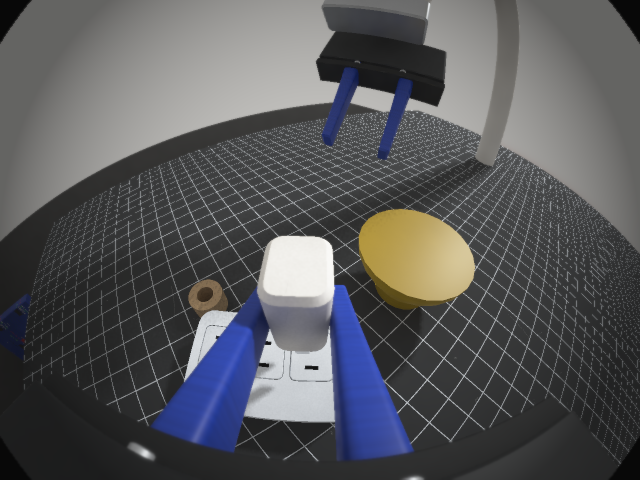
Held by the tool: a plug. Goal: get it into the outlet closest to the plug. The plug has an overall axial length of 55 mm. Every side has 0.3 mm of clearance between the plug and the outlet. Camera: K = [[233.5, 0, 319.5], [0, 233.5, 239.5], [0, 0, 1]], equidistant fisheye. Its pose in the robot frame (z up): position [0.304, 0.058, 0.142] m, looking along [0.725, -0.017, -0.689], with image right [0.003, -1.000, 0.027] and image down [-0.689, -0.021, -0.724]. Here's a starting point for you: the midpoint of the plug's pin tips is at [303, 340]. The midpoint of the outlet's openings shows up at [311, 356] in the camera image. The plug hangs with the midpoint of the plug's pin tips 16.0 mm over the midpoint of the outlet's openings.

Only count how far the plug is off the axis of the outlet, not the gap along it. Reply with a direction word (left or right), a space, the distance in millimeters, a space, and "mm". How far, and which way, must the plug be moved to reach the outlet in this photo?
right 3.9 mm
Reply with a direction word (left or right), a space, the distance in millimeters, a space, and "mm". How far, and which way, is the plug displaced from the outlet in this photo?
left 3.9 mm
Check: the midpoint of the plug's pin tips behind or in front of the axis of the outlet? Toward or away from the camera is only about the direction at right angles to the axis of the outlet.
behind
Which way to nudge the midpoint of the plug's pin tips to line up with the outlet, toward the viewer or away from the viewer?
toward
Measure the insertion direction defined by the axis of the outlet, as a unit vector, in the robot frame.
[0.00, 0.00, -1.00]
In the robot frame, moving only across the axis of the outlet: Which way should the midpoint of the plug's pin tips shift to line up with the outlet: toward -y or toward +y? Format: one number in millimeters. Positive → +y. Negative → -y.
-4.1
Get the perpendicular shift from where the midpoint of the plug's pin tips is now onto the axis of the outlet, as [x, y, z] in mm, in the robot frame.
[-2.9, -4.1, 0.0]
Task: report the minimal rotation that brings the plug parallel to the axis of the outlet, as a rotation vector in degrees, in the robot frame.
[0, 0, 0]
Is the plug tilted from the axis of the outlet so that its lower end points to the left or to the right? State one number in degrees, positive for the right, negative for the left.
0
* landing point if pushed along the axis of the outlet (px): [304, 351]
